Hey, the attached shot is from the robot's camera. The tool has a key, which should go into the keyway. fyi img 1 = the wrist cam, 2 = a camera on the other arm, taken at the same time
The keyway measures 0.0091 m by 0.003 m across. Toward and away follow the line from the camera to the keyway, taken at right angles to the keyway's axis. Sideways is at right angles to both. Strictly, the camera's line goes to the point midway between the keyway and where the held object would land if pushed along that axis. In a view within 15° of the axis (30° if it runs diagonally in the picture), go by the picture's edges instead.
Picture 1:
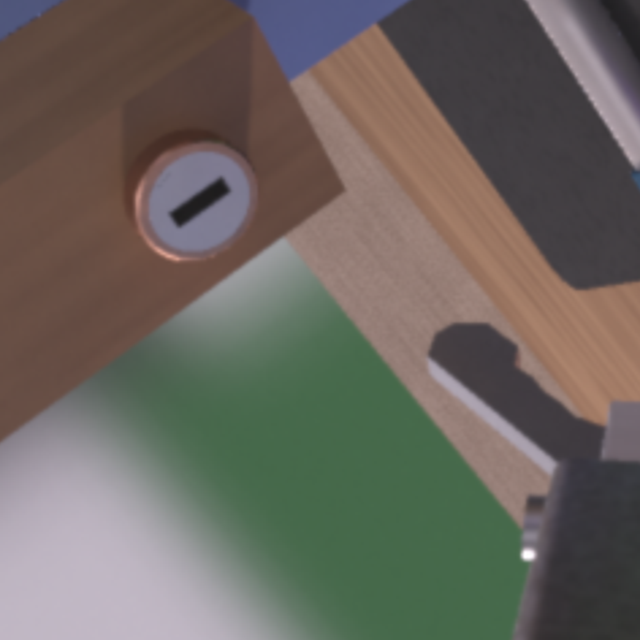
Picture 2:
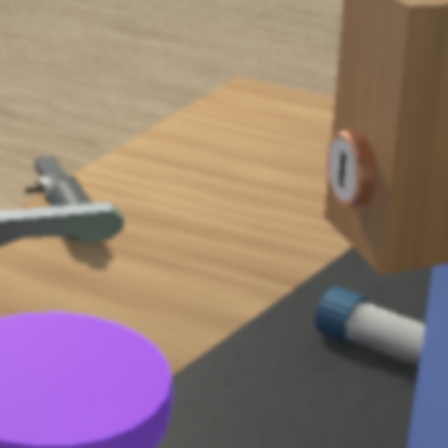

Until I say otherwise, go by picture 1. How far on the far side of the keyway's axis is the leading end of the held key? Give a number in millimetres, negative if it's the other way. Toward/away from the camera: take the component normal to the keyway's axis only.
0.6

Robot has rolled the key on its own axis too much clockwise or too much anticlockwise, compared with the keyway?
clockwise

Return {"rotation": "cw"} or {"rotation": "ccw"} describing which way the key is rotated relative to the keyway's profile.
{"rotation": "cw"}
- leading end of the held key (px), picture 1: [446, 337]
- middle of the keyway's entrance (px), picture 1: [200, 202]
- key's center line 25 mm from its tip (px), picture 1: [579, 442]
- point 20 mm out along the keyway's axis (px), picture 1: [268, 260]
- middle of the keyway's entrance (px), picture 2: [342, 169]
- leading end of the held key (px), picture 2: [122, 220]
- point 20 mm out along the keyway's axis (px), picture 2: [263, 177]
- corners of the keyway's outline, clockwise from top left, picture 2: [341, 149], [346, 154], [343, 189], [338, 184]
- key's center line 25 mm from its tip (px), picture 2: [11, 230]
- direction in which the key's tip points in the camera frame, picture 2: [0.91, -0.03, 0.41]
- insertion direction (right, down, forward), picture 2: [0.91, -0.03, 0.41]
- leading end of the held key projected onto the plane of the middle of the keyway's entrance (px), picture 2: [342, 196]
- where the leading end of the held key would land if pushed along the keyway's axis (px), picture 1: [233, 168]

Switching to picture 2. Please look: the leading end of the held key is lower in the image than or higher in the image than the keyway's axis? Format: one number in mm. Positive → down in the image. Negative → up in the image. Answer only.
6.4

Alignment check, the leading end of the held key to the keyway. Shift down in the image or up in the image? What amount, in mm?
up, 6.4 mm
